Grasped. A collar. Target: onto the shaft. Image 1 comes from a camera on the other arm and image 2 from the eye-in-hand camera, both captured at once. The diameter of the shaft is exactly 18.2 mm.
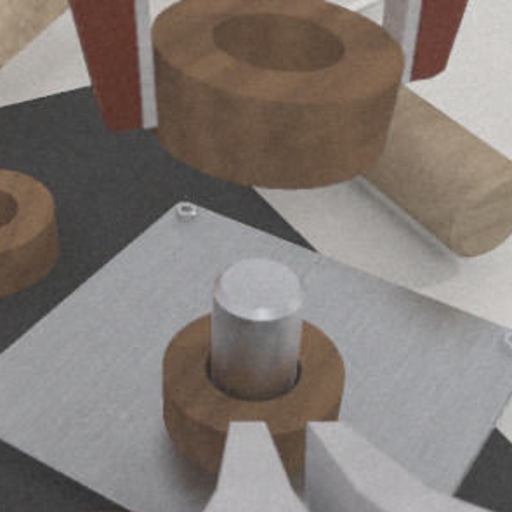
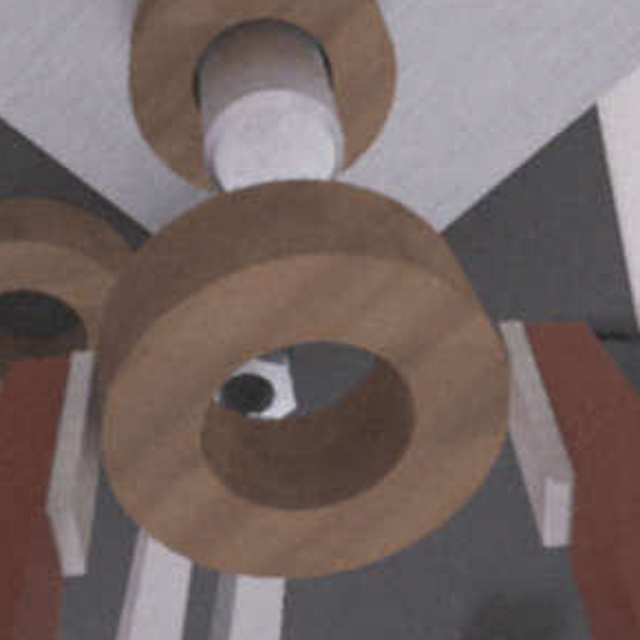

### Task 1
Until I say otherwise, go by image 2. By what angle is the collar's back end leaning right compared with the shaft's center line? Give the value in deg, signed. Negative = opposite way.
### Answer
4
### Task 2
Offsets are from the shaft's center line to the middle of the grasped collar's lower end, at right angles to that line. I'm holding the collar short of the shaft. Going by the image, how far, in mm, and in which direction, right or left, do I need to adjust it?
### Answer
1.9 mm, right
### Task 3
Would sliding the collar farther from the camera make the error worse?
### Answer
Yes
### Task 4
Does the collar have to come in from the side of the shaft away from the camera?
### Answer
Yes
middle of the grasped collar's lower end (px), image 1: [266, 125]
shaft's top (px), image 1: [260, 283]
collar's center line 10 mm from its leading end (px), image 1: [275, 65]
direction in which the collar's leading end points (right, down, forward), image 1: [-0.09, 0.69, 0.72]
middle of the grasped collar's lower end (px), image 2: [285, 341]
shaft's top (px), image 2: [275, 159]
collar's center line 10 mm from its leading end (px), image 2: [302, 403]
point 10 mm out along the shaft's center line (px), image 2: [281, 199]
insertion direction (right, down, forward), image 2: [-0.03, -0.50, 0.87]
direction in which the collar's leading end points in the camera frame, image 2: [-0.11, -0.49, 0.87]
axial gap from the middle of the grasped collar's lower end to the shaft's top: 34.9 mm
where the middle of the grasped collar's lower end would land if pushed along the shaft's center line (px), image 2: [262, 175]
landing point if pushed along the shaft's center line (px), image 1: [254, 291]
